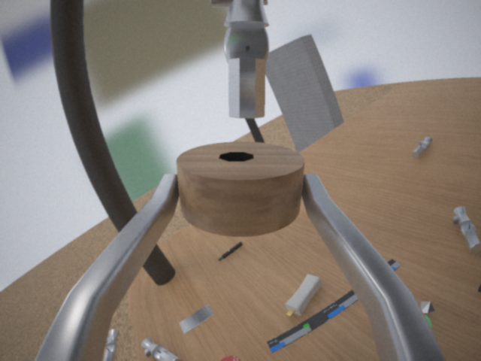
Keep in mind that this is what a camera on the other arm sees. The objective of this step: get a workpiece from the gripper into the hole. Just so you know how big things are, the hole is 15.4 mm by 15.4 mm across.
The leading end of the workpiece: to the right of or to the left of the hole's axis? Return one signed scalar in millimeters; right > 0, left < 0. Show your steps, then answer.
Leading end at (246, 116), hole at (236, 156)
Gap along the axis ≈ 17.9 mm
Pushed straight in, it lands at (246, 155)
Its miss has a component of 9.9 px right
Scale that way ≈ 2.23 px/mm
Offset = 9.9 / 2.23 = 4.4 mm
Answer: +4.4

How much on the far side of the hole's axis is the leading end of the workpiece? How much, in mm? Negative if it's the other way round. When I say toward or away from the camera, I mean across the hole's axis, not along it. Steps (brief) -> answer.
Leading end at (246, 116), hole at (236, 156)
Gap along the axis ≈ 17.9 mm
Pushed straight in, it lands at (246, 155)
Its miss has a component of 0.7 px to the far side
Scale that way ≈ 0.63 px/mm
Offset = 0.7 / 0.63 = 1.1 mm
Answer: +1.1

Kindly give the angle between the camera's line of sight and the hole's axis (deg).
73

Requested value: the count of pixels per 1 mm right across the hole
2.2

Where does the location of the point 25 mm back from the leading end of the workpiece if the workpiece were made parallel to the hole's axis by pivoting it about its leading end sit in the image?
(246, 58)
